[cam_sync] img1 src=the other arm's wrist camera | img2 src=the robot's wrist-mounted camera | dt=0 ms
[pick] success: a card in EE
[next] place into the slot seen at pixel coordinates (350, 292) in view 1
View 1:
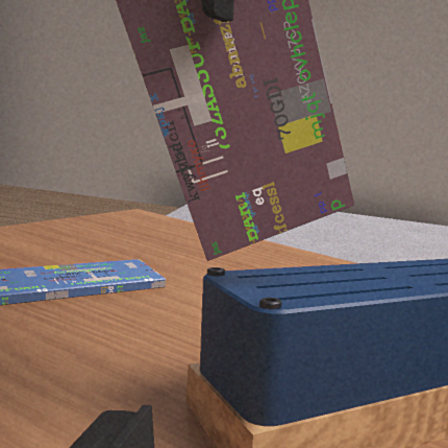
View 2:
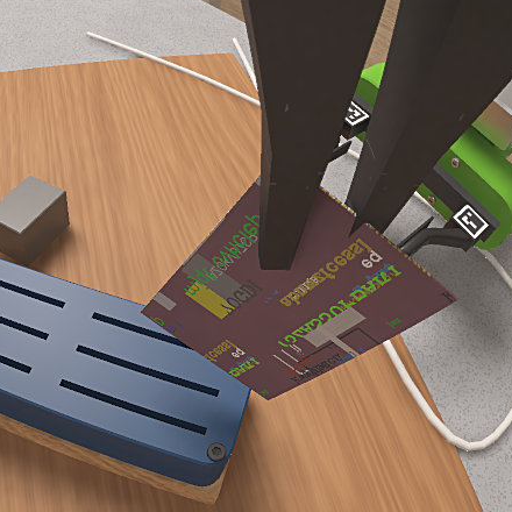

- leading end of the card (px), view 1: (284, 231)
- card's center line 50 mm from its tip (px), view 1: (240, 78)
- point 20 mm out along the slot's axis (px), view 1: (355, 234)
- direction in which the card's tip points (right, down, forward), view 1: [0.23, 0.90, 0.37]
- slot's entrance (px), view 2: (159, 336)
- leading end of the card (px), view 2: (205, 357)
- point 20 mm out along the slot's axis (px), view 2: (160, 310)
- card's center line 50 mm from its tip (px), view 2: (287, 298)
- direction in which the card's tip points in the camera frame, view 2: [-0.36, 0.49, 0.79]
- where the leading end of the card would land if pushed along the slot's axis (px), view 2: (201, 379)
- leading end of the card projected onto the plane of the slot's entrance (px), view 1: (280, 288)
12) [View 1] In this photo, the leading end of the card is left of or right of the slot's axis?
left
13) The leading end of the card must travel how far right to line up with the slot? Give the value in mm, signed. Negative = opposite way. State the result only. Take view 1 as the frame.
24
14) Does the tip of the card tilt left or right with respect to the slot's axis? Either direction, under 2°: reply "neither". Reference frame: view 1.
right
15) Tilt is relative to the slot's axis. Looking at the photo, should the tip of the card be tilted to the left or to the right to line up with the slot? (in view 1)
To the left.
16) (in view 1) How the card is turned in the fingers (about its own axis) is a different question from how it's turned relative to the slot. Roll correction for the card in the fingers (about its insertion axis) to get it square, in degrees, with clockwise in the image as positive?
-30.8°
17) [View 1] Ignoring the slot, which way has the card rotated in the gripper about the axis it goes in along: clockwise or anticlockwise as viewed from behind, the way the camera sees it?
clockwise
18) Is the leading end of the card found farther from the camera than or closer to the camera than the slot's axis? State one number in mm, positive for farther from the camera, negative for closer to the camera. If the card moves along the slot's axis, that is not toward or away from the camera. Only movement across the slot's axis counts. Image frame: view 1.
-1
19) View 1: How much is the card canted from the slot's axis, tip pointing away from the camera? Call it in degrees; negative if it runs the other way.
13.0
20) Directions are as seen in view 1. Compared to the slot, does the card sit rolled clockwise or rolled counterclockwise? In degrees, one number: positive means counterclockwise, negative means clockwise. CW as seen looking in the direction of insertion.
-8.9
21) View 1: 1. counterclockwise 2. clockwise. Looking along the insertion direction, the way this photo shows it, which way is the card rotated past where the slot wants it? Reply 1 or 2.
2
